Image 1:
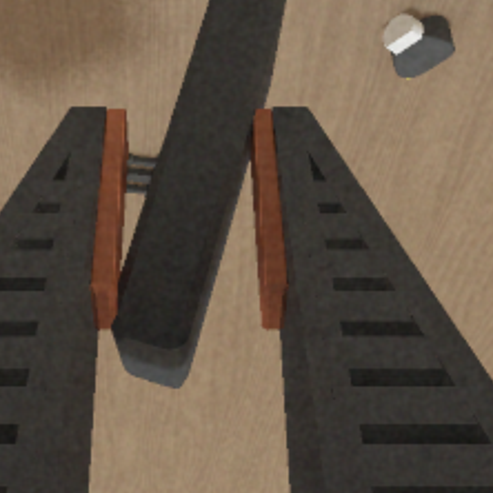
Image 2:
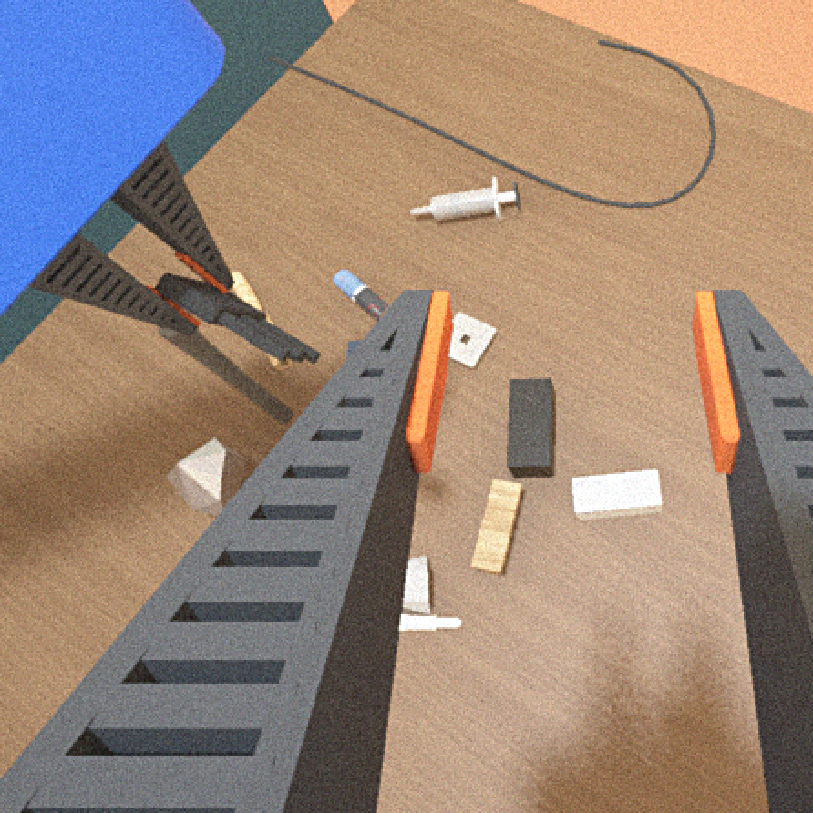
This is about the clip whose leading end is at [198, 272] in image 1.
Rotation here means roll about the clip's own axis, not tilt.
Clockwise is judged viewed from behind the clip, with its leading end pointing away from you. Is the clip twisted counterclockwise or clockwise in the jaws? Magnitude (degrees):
clockwise, 16.1°

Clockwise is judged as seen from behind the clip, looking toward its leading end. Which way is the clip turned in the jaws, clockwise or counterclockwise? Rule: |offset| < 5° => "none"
clockwise

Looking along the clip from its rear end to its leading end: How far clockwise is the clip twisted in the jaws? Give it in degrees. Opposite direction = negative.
16.1

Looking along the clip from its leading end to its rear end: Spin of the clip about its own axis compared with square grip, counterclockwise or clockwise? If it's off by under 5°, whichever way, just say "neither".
counterclockwise
